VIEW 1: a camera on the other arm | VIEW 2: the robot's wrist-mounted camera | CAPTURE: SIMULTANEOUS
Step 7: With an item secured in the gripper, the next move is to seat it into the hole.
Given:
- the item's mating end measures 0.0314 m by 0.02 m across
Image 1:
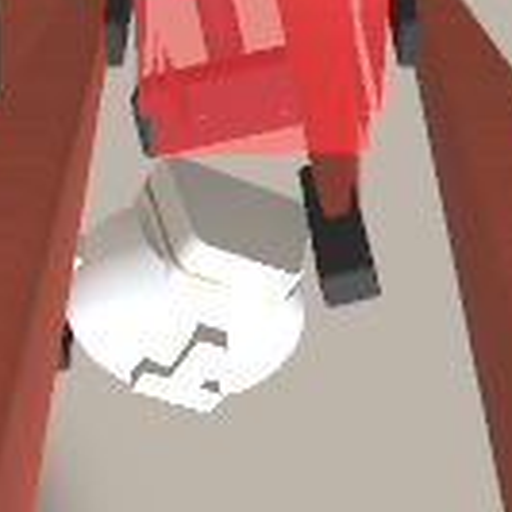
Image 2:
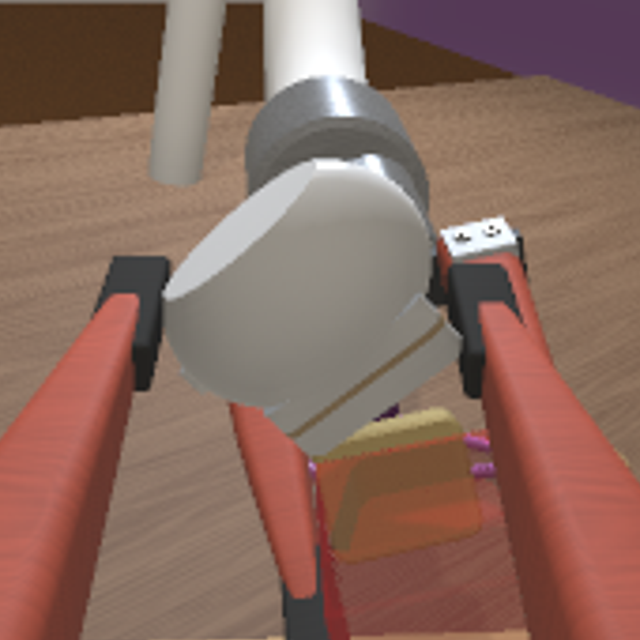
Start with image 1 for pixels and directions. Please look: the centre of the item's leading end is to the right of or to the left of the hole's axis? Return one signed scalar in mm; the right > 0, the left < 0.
-2
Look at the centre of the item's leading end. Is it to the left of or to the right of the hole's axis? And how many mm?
left, 2 mm
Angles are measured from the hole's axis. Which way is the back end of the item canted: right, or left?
It's canted left.
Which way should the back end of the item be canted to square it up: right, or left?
It should be canted right.
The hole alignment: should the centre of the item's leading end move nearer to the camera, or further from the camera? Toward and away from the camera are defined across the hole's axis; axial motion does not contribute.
further
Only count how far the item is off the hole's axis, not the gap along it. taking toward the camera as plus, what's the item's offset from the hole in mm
+10 mm
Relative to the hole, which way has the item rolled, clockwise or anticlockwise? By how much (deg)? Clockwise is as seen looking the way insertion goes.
clockwise, 2.9 degrees
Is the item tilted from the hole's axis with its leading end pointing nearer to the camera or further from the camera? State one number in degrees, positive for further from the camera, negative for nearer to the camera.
4.0
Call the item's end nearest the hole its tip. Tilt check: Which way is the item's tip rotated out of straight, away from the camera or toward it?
The tip is rotated 4.0° away from the camera.
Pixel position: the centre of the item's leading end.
(244, 217)
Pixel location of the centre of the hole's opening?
(256, 107)
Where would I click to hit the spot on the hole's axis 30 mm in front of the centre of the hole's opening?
(255, 232)
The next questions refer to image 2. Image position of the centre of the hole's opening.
(424, 488)
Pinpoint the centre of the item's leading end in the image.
(385, 373)
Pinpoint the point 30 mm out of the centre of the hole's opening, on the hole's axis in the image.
(392, 329)
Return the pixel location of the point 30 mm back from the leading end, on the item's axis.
(257, 249)
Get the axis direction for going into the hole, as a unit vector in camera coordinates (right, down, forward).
[0.20, 0.89, 0.42]
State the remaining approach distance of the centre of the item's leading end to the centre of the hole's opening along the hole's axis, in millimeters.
16 mm
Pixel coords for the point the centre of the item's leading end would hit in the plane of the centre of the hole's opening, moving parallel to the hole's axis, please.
(402, 452)
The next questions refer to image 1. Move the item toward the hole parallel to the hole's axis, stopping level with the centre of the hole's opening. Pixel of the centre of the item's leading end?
(244, 146)
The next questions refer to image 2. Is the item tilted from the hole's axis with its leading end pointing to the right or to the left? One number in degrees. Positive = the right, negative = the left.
30.0
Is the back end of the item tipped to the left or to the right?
left
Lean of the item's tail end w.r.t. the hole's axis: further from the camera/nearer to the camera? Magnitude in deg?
further, 2.5 degrees
